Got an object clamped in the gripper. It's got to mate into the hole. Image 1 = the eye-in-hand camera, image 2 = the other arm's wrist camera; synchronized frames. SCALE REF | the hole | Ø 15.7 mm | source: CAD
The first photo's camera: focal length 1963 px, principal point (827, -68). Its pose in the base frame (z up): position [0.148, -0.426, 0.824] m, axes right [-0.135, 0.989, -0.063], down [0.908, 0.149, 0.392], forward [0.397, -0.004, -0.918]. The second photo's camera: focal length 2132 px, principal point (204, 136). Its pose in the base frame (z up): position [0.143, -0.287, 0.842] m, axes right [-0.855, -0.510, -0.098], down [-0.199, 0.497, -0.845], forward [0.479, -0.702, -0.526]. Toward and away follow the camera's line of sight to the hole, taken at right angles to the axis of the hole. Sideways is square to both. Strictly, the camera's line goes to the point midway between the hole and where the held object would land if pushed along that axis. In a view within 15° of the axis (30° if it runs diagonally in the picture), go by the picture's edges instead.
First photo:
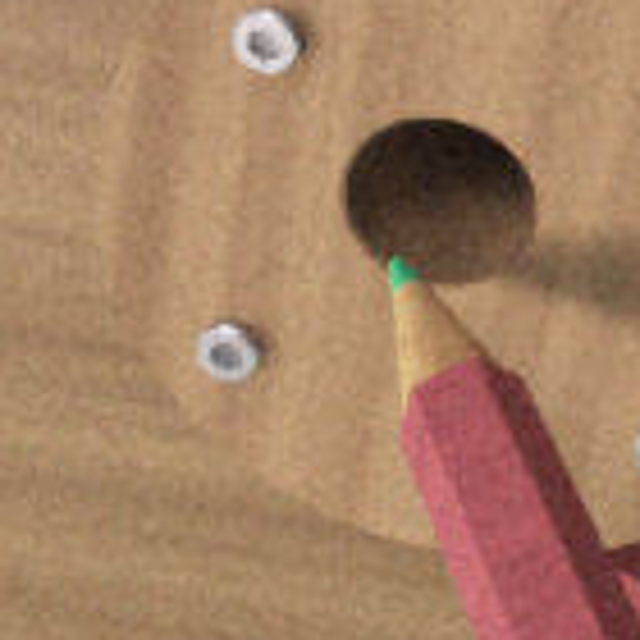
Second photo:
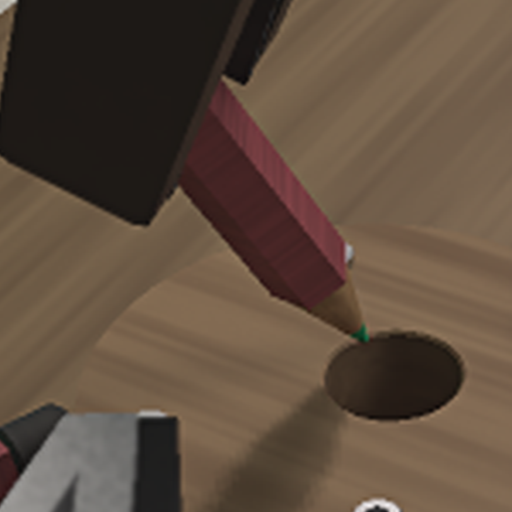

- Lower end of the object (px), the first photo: (396, 261)
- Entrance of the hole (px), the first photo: (441, 205)
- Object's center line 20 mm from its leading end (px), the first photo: (468, 425)
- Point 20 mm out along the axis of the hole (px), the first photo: (372, 352)
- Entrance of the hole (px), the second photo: (392, 374)
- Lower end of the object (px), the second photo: (364, 339)
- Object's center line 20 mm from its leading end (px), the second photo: (302, 261)
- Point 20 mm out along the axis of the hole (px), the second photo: (383, 229)
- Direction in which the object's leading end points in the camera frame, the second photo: [0.39, 0.49, 0.78]
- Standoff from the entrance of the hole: 1.3 mm
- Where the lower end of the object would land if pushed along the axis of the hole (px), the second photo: (365, 348)
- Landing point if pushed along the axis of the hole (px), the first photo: (400, 253)
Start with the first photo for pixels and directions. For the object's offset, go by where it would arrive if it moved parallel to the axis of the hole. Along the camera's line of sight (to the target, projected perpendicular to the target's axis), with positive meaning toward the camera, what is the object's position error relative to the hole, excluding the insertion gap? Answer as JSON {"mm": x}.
{"mm": -5.8}
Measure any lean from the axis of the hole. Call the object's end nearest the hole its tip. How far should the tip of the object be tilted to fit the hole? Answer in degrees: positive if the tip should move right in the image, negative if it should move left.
+29.7°
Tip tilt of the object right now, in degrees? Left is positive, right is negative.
+29.7°
